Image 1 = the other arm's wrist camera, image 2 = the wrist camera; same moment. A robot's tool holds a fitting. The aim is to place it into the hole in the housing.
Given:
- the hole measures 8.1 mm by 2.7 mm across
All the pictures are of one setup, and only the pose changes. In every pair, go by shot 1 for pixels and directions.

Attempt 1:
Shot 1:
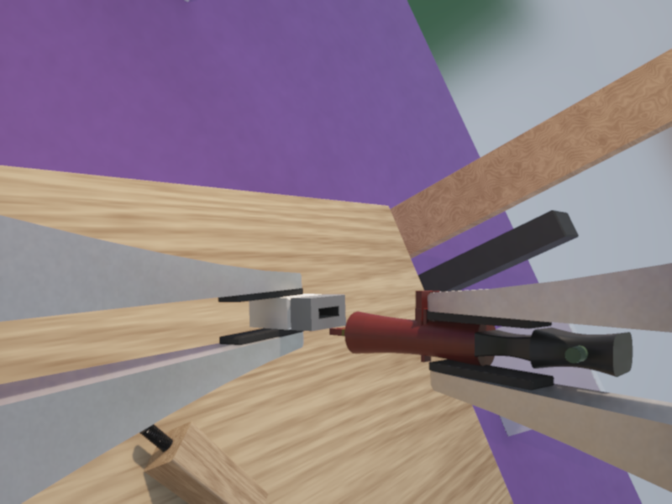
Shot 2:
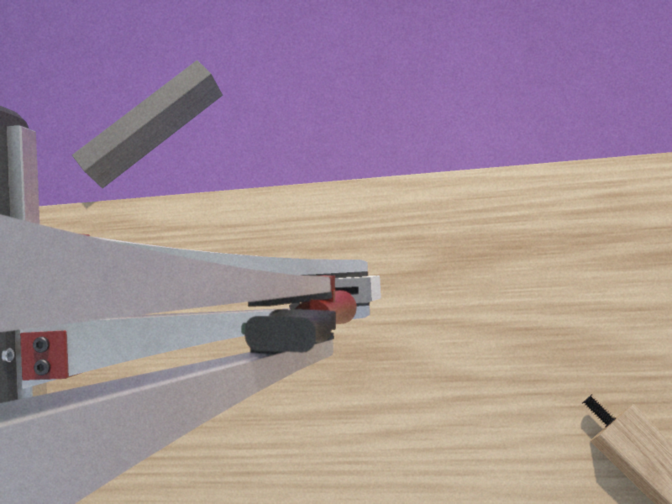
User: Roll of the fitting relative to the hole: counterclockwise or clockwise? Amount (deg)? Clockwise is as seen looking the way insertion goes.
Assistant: clockwise, 4°
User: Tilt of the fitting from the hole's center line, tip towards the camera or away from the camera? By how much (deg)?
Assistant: towards, 3°
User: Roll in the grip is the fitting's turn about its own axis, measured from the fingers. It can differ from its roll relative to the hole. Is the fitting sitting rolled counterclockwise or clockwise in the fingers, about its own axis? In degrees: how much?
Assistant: clockwise, 4°
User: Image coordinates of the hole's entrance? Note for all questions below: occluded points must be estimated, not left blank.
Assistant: [329, 312]

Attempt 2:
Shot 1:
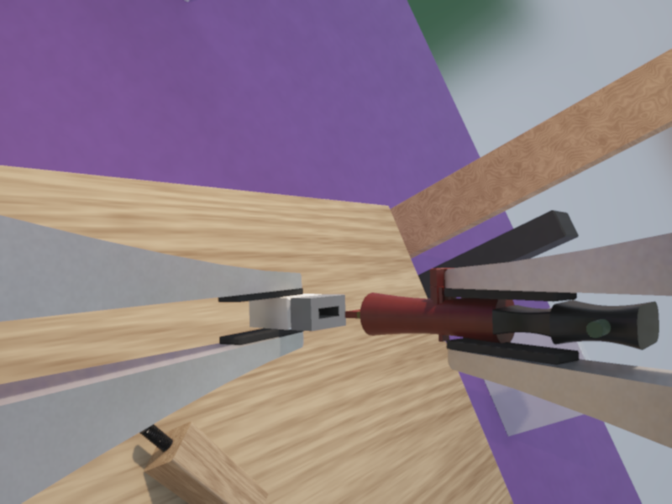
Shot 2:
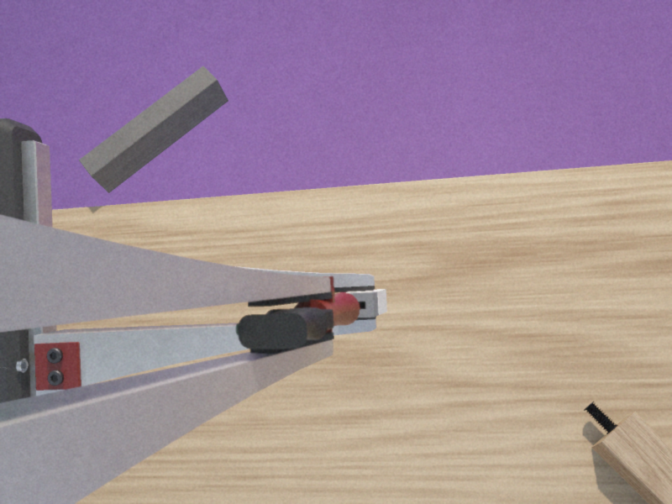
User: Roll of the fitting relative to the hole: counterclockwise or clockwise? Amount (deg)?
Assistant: 0°
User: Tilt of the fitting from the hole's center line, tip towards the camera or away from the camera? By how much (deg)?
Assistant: 0°
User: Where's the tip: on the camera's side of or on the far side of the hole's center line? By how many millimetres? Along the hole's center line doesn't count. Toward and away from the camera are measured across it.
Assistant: 0 mm
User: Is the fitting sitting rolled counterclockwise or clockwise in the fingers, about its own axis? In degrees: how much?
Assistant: 0°
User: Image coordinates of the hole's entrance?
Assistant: [329, 312]

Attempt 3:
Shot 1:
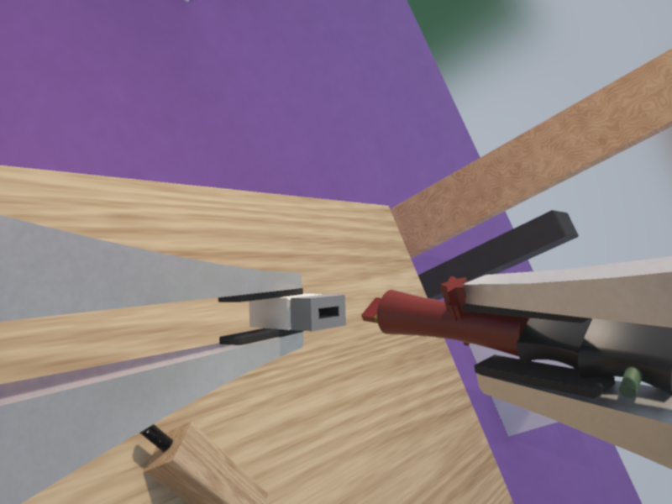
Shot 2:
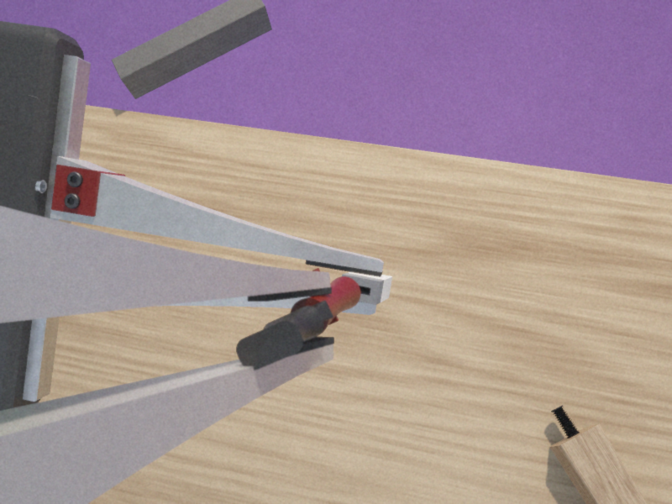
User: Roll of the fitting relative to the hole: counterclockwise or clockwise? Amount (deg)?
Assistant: counterclockwise, 34°
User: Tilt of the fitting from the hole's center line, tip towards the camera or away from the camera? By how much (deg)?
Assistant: towards, 1°
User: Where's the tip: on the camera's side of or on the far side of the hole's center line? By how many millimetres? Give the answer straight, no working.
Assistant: 0 mm
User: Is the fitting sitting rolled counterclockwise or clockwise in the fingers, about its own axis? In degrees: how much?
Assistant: counterclockwise, 21°
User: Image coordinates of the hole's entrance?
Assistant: [329, 312]

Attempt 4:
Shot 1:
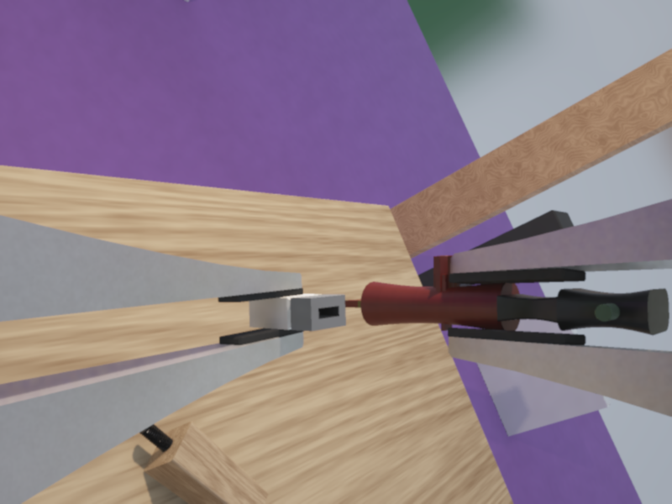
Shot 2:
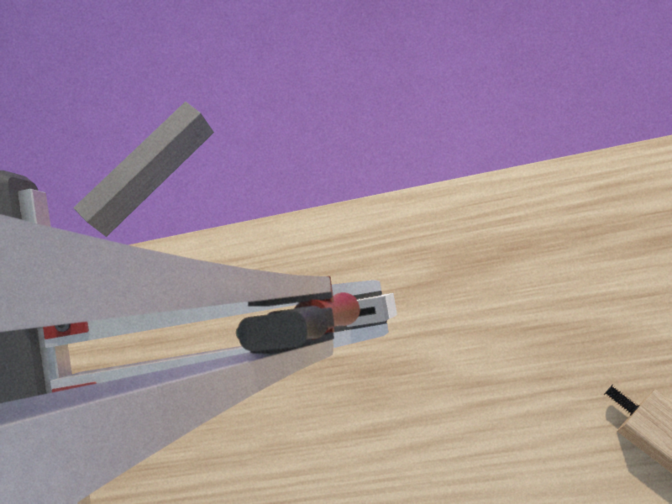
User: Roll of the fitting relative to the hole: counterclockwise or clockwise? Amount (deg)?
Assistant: clockwise, 2°
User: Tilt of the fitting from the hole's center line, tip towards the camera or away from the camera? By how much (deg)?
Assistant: 0°
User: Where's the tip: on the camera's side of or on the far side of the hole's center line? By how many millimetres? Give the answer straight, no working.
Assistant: camera's side, 3 mm
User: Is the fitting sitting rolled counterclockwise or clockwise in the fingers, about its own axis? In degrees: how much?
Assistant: counterclockwise, 5°
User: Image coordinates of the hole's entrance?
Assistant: [329, 312]

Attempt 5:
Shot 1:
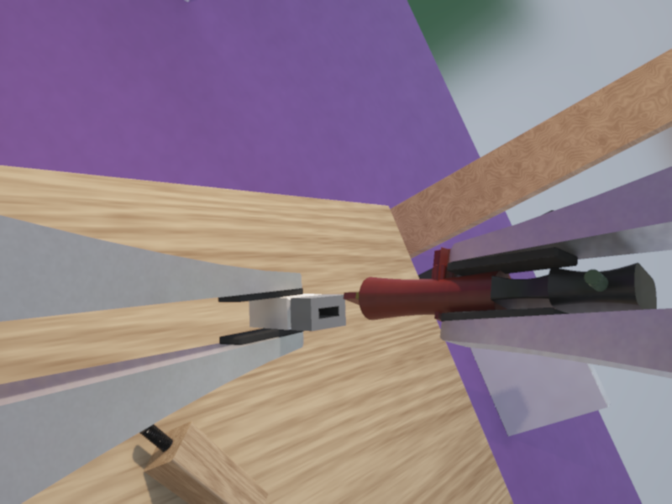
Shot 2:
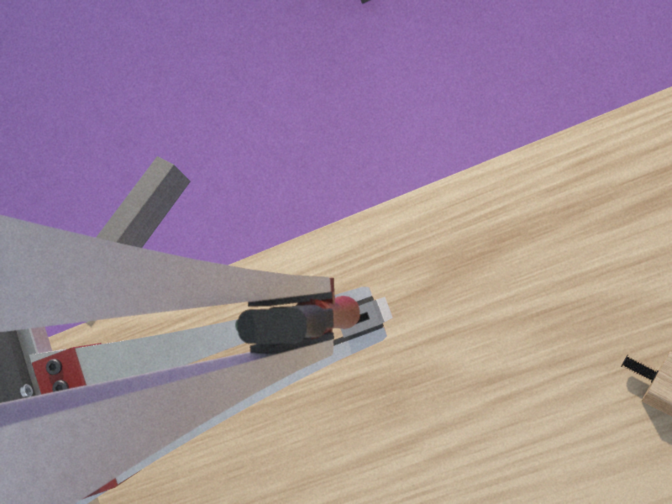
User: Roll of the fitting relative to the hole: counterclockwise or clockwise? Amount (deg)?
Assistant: clockwise, 18°
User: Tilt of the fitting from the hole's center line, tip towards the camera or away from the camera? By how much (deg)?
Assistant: 0°
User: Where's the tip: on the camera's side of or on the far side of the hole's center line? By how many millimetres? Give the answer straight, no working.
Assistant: 0 mm
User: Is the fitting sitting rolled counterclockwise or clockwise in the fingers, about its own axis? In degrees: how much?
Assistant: 0°
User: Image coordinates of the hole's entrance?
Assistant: [329, 312]
